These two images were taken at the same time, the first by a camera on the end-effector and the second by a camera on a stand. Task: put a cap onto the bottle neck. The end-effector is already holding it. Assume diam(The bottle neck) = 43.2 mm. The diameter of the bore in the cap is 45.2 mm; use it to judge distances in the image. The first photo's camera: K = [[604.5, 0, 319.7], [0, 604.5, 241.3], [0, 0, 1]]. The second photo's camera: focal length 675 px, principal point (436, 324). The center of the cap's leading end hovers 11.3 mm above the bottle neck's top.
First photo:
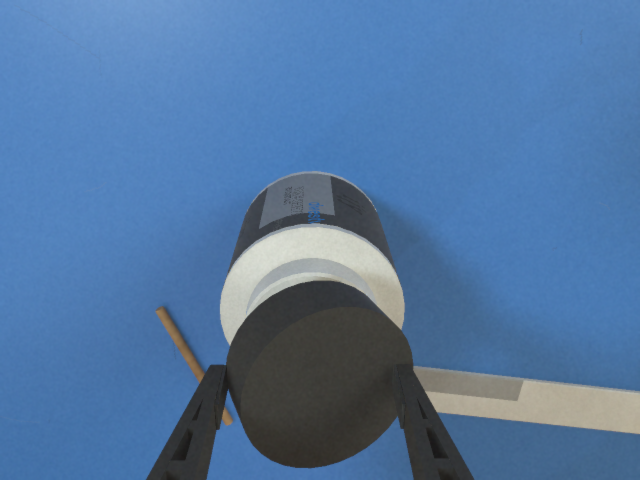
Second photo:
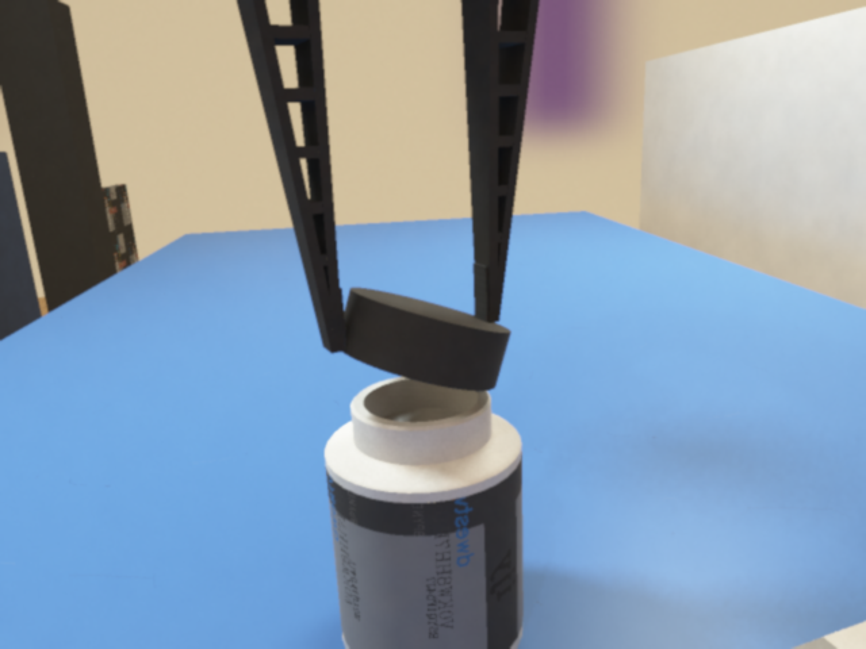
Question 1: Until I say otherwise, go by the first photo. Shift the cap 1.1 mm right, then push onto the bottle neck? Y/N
No. Swing the cap's back end 20° left, pivoting on its leading end. Then make that move, and slide it straight on.
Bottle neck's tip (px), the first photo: (312, 336)
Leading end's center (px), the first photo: (309, 357)
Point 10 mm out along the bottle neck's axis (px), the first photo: (312, 354)
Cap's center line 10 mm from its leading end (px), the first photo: (321, 376)
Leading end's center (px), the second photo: (416, 364)
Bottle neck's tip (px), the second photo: (420, 398)
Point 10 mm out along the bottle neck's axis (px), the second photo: (419, 367)
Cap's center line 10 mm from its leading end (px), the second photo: (424, 332)
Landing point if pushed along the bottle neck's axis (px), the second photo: (418, 399)
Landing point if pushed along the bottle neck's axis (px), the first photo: (309, 337)
